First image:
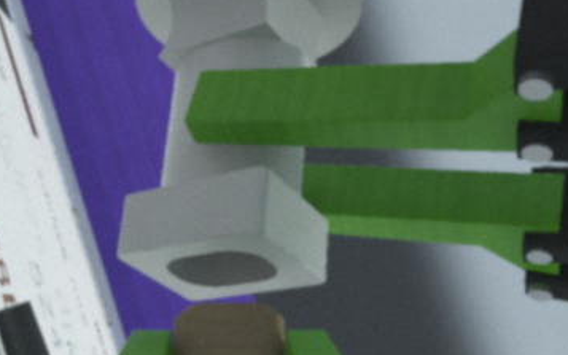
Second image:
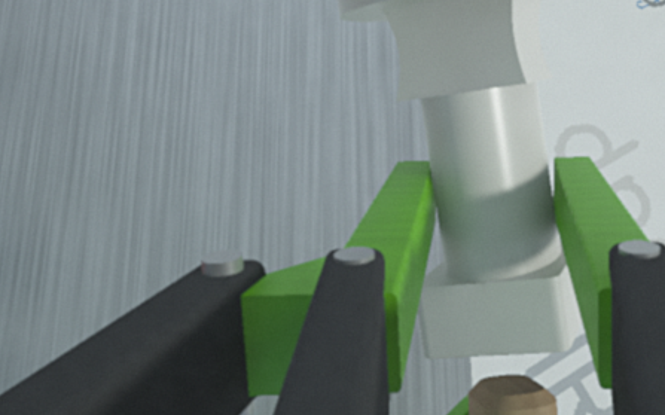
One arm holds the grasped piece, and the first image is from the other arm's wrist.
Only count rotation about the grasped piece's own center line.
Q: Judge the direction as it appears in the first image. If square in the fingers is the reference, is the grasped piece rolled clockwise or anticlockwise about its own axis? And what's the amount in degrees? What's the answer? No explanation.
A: Anticlockwise, 14 degrees
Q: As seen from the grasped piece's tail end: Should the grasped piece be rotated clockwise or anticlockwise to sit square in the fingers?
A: Anticlockwise
